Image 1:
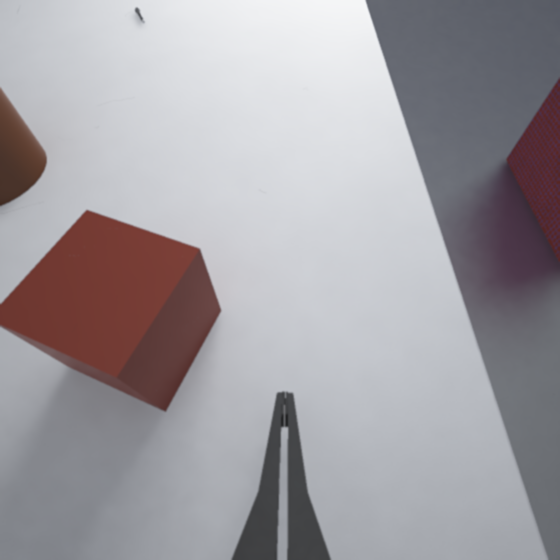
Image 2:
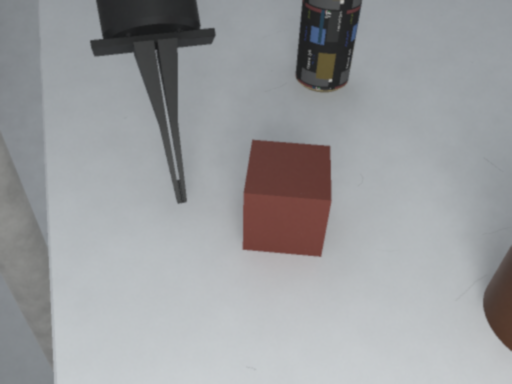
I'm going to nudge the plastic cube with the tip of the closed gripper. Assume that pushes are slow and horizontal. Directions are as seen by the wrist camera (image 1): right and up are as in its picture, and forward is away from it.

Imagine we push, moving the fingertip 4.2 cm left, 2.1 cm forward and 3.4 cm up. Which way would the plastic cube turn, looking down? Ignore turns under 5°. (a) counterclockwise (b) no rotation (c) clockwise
a

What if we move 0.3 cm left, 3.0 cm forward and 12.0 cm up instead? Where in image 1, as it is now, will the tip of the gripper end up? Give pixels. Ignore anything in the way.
(277, 139)

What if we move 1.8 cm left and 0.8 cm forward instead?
(244, 391)
